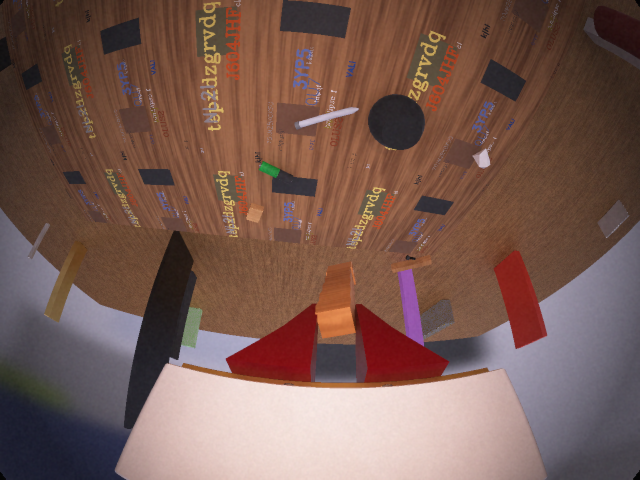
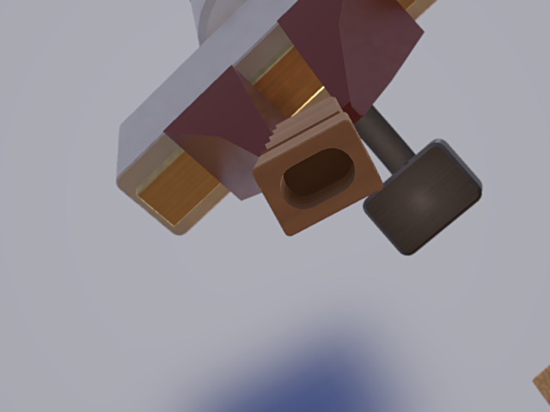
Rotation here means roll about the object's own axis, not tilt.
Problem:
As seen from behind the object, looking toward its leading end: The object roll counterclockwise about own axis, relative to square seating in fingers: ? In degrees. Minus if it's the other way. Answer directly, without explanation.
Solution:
15
